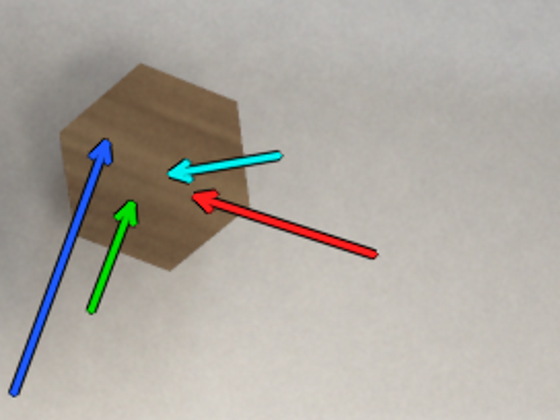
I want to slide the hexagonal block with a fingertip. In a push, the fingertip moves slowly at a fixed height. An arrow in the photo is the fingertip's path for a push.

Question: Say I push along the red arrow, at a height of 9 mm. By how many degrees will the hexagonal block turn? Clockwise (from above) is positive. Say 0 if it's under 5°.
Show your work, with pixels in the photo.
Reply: The push goes from (373, 254) to (196, 196).
In the photo, it goes mostly left.
The center of mass is at (146, 175). Projected to the push's height, it's at (141, 178).
The push's line passes through the center of mass.
Pushing left, through the center of mass, slides it with almost no turn.
Answer: 0
